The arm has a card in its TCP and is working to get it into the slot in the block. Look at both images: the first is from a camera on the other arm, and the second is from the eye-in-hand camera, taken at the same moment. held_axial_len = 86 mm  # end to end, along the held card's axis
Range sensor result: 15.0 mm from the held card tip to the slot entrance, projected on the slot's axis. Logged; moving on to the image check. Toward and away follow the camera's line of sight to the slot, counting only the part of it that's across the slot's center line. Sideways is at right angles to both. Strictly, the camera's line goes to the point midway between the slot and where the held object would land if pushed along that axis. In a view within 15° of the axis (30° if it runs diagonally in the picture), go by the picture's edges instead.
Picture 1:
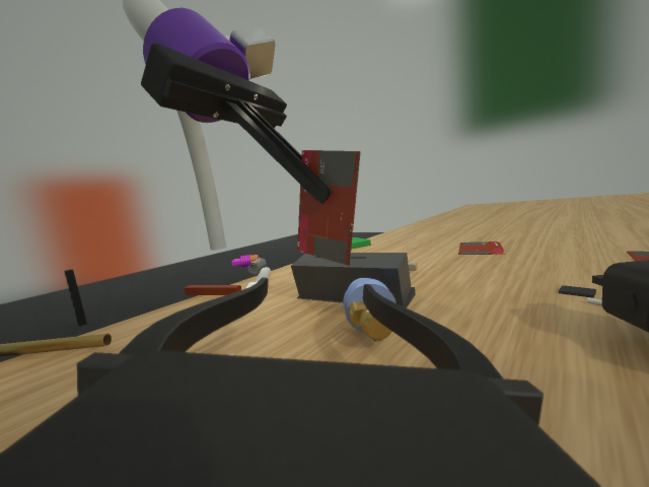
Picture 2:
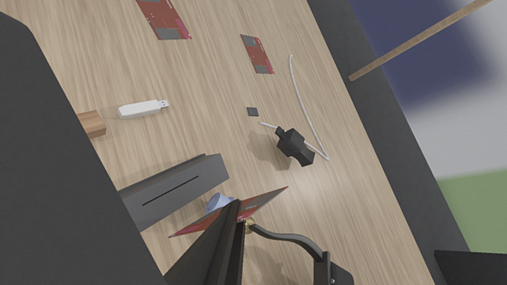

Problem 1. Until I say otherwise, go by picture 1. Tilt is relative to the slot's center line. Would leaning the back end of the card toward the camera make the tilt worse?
No
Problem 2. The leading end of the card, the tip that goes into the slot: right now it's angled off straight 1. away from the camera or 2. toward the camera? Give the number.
2
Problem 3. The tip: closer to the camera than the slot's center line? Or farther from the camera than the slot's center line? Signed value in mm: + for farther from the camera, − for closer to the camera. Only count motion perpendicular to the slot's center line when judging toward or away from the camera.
-28.3
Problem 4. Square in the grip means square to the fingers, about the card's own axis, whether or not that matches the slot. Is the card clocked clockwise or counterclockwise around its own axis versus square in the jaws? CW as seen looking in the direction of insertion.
Clockwise
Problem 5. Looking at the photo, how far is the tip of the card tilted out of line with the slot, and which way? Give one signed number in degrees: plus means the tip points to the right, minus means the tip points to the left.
-16°
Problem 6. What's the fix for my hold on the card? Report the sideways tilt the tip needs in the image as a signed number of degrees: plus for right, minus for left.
16°
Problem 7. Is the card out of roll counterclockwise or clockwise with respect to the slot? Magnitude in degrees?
Clockwise, 8°
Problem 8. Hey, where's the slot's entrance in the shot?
[339, 257]
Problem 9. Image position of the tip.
[321, 257]
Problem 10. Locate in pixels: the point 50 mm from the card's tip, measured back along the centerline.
[325, 198]
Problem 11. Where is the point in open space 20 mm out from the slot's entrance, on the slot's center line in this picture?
[334, 238]
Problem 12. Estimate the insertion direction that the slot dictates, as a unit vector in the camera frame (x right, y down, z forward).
[0.22, 0.92, 0.34]
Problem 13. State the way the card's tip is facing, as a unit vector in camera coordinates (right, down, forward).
[-0.06, 0.96, 0.26]
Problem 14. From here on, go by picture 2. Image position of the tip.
[195, 221]
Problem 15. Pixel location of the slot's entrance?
[173, 189]
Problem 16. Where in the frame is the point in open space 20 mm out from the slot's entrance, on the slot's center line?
[182, 190]
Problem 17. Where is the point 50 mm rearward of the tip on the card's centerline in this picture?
[232, 210]
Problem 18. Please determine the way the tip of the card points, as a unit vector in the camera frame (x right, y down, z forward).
[-0.72, 0.38, 0.58]
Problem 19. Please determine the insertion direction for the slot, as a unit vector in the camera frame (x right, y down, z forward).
[-0.68, 0.13, 0.72]
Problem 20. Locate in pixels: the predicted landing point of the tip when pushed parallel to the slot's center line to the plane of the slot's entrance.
[188, 218]
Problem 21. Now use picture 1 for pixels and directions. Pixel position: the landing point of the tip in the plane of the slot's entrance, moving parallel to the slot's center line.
[325, 273]
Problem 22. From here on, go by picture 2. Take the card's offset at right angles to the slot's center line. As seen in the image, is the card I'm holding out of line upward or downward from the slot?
downward
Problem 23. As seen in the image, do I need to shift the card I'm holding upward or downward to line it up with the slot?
upward
